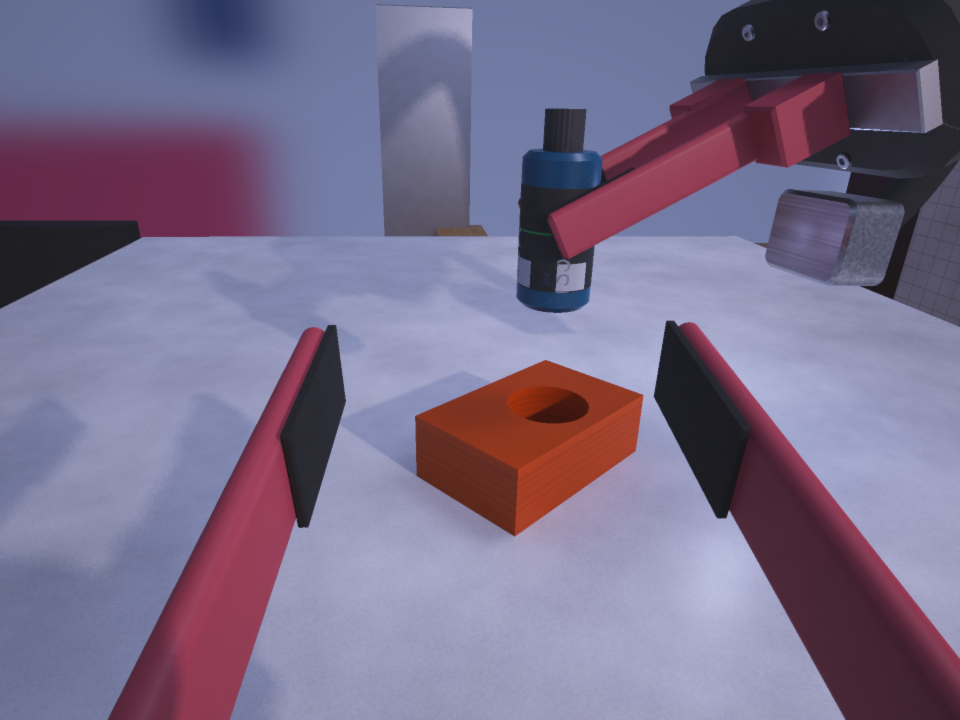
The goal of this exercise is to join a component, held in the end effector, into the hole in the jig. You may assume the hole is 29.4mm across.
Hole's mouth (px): (547, 403)
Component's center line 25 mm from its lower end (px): (557, 229)
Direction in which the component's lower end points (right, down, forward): [-0.02, 0.92, 0.39]

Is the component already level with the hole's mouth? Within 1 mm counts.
No
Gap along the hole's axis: 37.3 mm
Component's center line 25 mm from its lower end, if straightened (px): (557, 229)
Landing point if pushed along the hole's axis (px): (545, 401)

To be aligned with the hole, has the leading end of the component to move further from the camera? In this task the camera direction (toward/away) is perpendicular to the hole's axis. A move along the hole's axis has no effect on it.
No

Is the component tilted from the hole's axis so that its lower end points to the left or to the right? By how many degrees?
0 degrees
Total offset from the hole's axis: 2.1 mm
